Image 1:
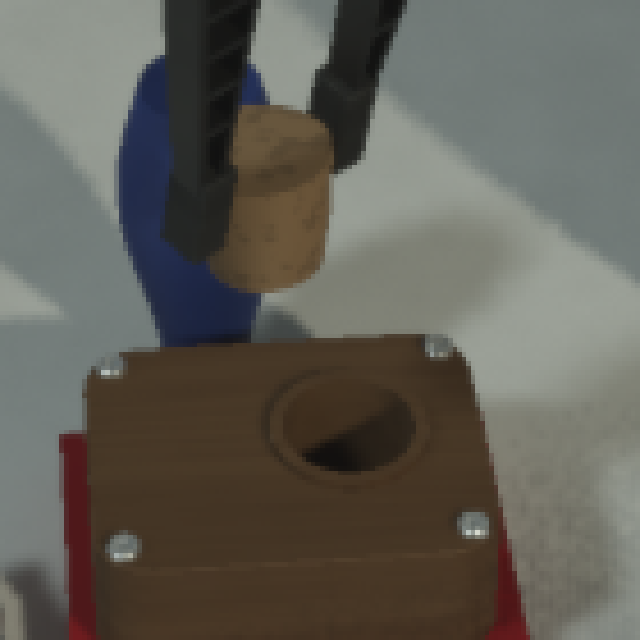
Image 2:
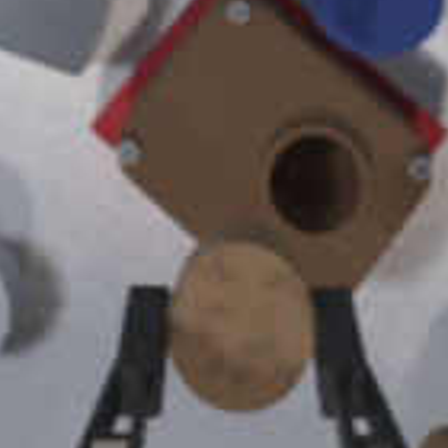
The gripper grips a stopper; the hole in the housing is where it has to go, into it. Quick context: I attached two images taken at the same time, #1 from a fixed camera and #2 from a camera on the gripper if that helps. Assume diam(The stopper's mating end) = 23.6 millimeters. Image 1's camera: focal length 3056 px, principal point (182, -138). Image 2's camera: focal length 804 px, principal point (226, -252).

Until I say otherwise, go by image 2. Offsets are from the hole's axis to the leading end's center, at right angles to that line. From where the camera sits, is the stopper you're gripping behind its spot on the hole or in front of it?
In front
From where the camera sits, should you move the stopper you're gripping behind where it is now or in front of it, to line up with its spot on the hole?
Behind
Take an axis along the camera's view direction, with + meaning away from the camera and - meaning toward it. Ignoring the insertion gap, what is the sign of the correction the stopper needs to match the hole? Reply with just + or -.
+
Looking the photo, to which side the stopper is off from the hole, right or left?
Left
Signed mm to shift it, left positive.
-19.5 mm
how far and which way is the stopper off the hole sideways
19.5 mm left
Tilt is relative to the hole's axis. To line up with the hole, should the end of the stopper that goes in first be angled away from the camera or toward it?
toward
